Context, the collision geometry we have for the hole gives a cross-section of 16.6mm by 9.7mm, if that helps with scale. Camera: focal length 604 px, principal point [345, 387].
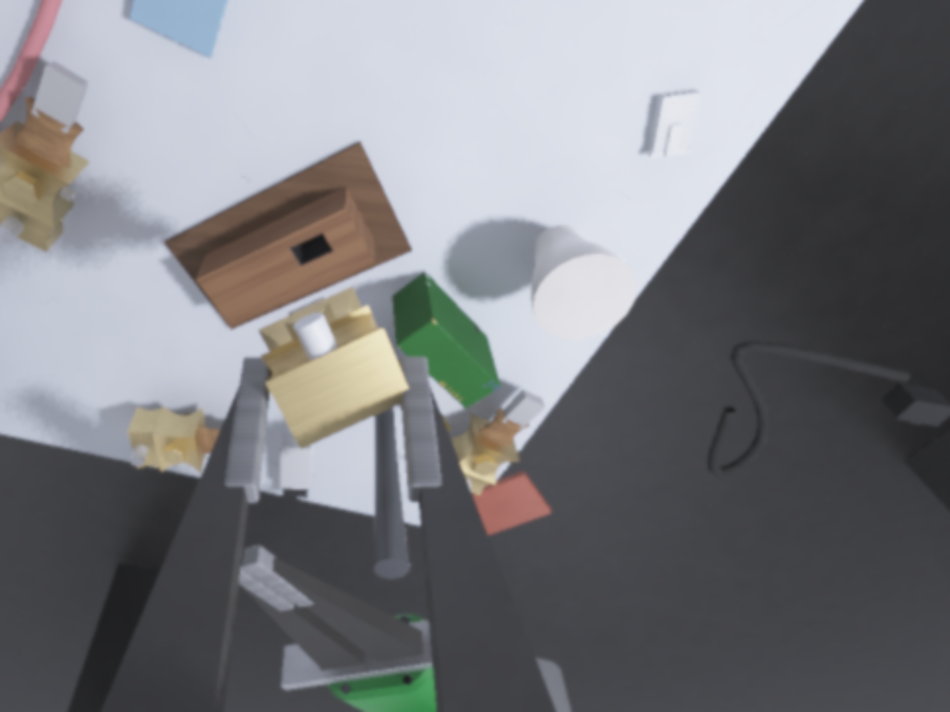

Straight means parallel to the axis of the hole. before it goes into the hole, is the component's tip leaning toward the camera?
no

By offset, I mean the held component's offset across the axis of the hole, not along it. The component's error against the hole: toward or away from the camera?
Toward

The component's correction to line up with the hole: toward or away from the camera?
Away

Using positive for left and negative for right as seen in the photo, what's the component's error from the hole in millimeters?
-2 mm

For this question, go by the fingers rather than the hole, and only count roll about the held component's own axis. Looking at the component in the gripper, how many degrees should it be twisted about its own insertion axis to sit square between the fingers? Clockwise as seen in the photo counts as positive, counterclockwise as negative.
23°

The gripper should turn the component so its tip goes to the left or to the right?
So the tip goes to the right.

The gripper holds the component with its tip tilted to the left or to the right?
The tip is tilted to the left.

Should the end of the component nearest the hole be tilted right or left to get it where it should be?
right
